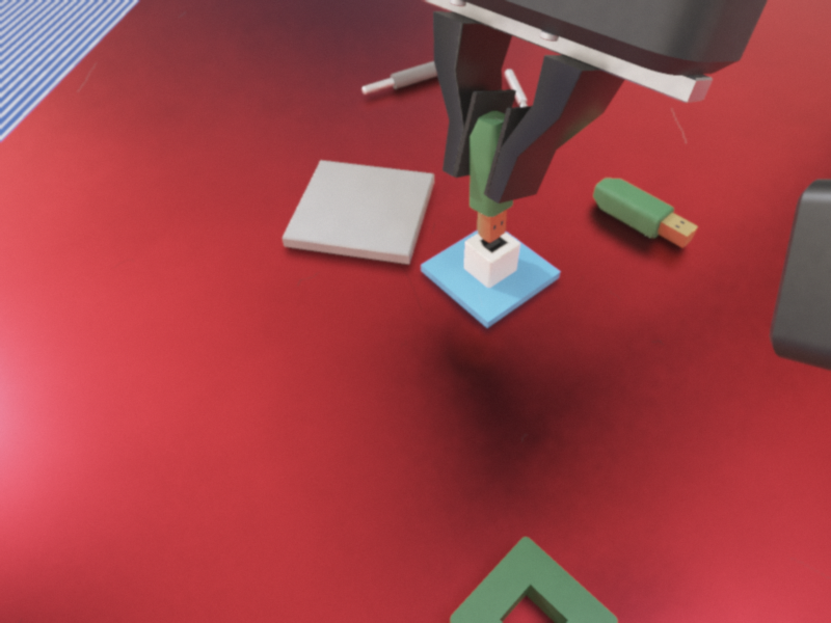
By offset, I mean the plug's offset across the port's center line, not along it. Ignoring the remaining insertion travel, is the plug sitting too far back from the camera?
No.
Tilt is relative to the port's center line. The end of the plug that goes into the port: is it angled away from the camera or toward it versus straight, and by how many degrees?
Toward the camera, 8°
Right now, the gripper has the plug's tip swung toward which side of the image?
Right
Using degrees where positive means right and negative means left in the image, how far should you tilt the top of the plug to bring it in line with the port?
3°
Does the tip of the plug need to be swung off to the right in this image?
No.
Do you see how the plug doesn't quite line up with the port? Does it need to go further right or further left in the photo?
It needs to go further right.
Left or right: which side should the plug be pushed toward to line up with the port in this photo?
right
